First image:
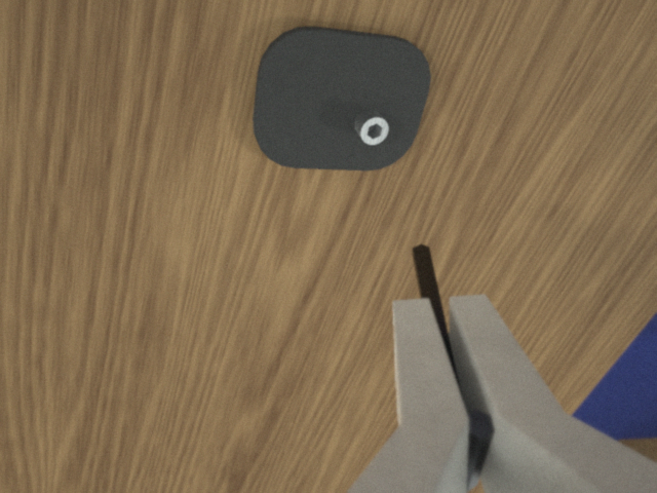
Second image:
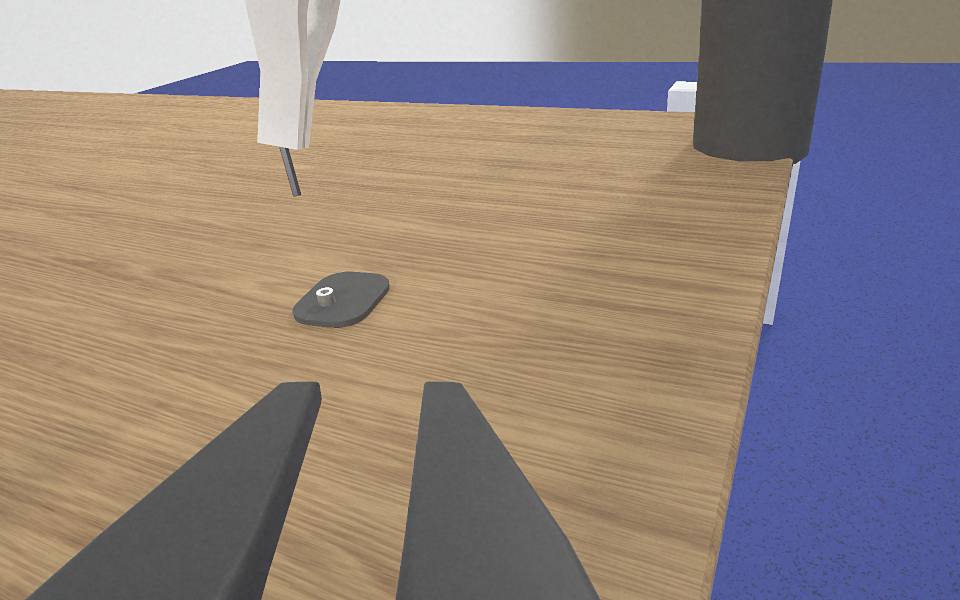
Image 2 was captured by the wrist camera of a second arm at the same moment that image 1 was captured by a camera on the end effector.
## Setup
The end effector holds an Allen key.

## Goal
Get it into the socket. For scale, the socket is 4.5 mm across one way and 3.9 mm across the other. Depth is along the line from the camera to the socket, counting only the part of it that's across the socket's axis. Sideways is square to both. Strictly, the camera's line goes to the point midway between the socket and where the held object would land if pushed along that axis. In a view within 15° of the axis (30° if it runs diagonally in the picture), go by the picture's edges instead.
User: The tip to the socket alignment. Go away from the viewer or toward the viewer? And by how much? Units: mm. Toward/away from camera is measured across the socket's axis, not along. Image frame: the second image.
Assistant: 6.9 mm toward
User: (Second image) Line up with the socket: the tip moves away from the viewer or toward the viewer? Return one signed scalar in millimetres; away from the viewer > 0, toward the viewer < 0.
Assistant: -6.9
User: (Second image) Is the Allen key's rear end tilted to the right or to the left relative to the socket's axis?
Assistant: Left
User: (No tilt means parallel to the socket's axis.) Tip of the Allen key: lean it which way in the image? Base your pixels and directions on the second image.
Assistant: Left
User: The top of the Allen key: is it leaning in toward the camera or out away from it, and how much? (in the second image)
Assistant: Out away from the camera, 16 degrees
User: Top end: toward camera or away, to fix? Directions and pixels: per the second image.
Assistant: toward
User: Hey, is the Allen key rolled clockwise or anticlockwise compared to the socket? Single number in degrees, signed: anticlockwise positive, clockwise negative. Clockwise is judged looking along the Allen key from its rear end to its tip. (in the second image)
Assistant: 16
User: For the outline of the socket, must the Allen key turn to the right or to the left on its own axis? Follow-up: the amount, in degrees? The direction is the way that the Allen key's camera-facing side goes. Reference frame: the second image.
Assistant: 16° left
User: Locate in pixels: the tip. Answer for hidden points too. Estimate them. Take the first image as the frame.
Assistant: (420, 249)
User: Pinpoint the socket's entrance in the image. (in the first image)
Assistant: (374, 131)
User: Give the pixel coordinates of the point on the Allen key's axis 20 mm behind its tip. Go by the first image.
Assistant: (437, 331)
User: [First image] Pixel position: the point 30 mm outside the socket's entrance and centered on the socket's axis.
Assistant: (419, 188)
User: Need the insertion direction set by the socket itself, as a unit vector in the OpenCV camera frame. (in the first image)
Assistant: [-0.26, -0.58, 0.77]
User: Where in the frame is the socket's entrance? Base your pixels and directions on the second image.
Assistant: (324, 291)
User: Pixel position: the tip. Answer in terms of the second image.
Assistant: (297, 195)
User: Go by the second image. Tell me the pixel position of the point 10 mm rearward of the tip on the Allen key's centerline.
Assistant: (290, 172)
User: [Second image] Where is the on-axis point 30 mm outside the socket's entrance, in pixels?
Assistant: (310, 232)
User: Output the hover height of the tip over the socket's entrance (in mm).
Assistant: 44.9
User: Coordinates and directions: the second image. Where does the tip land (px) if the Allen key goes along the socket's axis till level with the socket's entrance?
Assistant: (318, 286)
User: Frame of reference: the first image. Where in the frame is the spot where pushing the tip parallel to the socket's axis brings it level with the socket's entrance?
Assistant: (354, 150)
